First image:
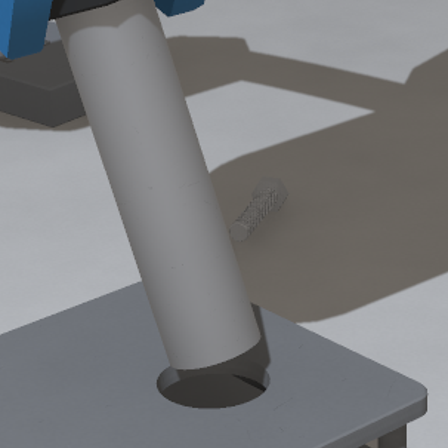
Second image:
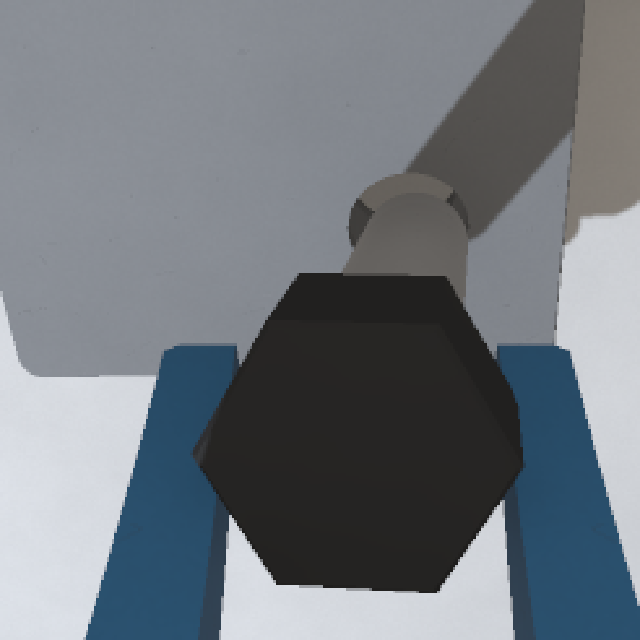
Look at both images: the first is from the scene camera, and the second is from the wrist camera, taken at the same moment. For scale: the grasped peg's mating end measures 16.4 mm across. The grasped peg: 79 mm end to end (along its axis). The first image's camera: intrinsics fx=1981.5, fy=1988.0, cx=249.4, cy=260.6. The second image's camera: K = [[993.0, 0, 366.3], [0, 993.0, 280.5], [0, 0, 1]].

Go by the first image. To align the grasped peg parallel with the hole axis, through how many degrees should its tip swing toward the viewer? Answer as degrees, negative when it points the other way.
-9
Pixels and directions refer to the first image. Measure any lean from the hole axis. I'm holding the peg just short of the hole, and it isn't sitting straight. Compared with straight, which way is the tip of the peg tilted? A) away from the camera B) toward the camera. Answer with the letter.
B
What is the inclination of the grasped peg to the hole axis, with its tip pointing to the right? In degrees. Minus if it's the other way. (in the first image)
15
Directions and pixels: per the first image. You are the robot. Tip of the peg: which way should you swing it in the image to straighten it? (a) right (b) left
b
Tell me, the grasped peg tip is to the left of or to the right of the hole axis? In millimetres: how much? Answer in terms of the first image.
Right, 0.6 mm
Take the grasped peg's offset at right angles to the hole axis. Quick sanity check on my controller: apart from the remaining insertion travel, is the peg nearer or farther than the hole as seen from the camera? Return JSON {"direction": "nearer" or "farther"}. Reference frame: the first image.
{"direction": "farther"}
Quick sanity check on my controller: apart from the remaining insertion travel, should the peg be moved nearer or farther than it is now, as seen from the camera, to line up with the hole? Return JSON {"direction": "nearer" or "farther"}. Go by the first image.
{"direction": "nearer"}
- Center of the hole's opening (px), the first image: [213, 381]
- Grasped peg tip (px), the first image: [215, 349]
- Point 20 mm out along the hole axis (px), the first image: [208, 276]
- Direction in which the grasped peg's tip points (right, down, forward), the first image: [0.29, 0.92, 0.26]
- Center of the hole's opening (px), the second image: [408, 228]
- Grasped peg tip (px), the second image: [415, 243]
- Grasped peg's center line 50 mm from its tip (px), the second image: [386, 347]
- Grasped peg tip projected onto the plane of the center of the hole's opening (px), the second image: [414, 226]
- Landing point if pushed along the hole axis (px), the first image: [216, 378]
